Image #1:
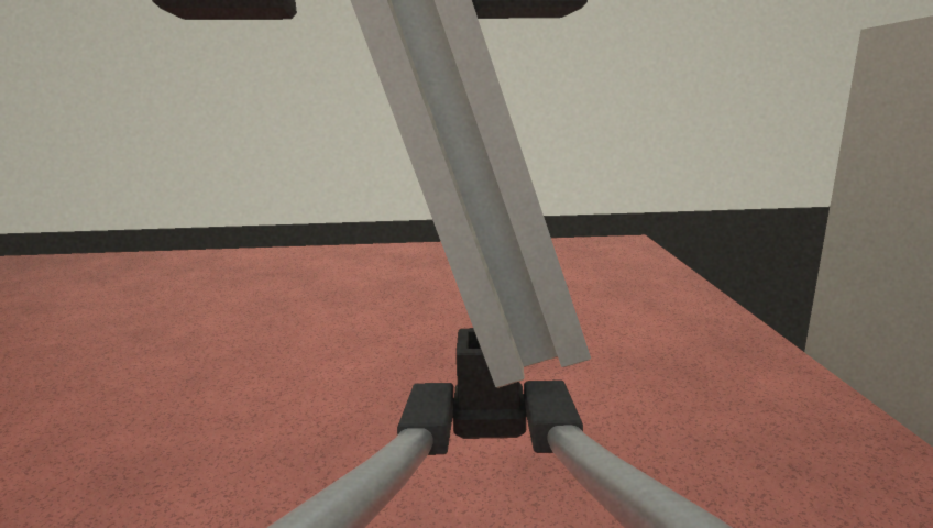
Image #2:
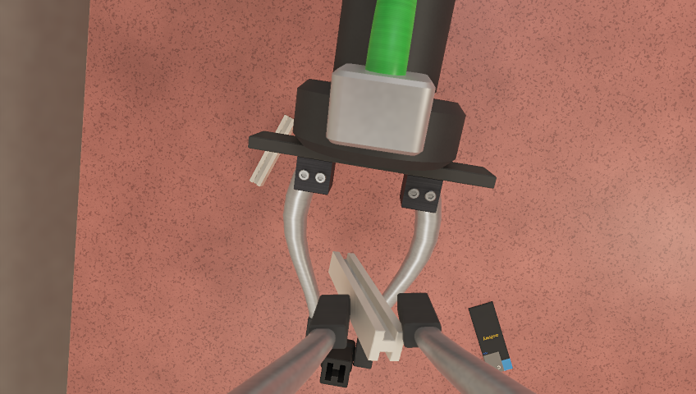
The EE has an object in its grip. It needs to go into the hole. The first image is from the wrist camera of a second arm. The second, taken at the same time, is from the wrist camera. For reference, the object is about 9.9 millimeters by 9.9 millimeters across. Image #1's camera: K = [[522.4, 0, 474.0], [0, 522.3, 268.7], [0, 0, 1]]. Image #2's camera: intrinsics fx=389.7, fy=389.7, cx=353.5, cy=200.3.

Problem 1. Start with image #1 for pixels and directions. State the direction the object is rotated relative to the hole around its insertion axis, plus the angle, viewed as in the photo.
clockwise, 2°

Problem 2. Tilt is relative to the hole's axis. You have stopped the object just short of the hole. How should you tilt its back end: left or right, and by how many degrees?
Right, 18°

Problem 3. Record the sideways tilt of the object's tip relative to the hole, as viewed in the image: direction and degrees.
Right, 18°

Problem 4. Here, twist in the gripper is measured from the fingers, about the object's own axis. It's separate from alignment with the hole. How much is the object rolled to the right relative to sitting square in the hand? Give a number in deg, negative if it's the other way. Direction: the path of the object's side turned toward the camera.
-15

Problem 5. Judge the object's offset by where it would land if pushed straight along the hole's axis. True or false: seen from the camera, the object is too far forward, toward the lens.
True

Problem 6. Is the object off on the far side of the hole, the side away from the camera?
No

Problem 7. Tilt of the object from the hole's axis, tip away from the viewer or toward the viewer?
toward
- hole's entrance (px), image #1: (487, 339)
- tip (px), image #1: (540, 356)
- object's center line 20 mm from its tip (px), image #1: (478, 180)
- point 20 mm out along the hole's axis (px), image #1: (485, 263)
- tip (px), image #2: (341, 262)
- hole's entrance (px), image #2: (335, 372)
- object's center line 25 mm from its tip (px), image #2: (355, 288)
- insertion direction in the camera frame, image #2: [0.04, -0.11, 0.99]
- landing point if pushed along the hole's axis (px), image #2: (345, 246)
